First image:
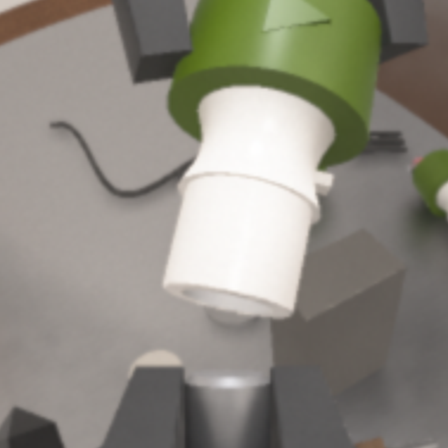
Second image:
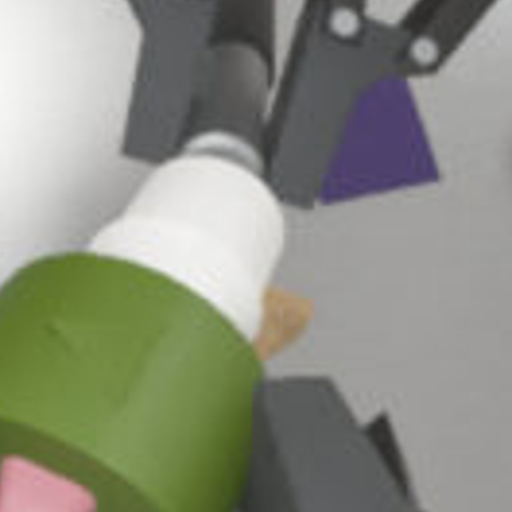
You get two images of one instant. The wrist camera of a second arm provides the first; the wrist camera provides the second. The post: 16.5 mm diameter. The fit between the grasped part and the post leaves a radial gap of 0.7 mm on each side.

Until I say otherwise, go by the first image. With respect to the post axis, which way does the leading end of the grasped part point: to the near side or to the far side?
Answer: Near side
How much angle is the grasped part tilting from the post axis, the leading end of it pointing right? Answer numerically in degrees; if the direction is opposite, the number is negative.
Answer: -12
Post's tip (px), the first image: [227, 373]
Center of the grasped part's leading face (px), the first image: [227, 302]
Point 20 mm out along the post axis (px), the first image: [227, 267]
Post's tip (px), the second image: [217, 178]
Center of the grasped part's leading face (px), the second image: [211, 219]
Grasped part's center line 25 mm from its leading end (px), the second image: [158, 315]
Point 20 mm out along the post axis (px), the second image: [208, 240]
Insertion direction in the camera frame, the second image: [0.18, -0.69, 0.70]
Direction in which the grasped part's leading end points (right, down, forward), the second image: [0.40, -0.69, 0.60]
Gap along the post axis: 13.5 mm
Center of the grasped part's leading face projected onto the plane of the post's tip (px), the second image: [217, 179]
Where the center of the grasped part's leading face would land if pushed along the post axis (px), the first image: [227, 373]
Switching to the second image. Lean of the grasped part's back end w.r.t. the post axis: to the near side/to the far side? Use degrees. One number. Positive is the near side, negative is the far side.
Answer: -5
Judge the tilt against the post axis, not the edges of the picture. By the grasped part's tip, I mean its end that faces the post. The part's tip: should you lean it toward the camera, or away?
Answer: away
